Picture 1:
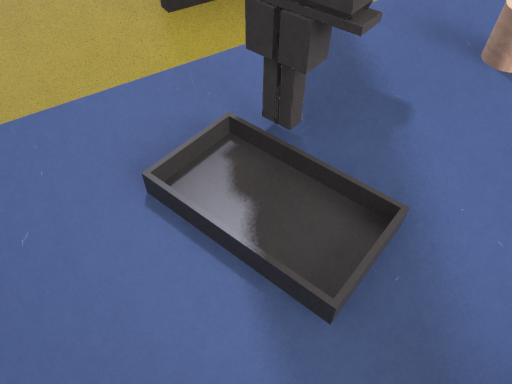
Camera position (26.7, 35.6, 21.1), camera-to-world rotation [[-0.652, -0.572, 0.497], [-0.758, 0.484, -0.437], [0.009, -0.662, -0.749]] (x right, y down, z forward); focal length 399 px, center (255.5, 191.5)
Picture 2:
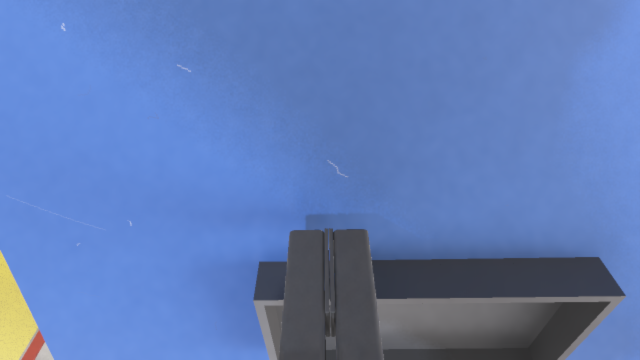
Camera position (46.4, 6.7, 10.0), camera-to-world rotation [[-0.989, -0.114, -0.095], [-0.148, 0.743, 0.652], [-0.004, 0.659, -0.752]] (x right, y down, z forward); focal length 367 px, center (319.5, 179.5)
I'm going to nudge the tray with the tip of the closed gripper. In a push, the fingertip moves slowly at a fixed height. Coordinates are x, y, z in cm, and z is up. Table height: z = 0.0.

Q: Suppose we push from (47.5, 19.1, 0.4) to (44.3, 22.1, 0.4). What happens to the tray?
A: It slides, and turns counterclockwise by about 15° (seen from above).
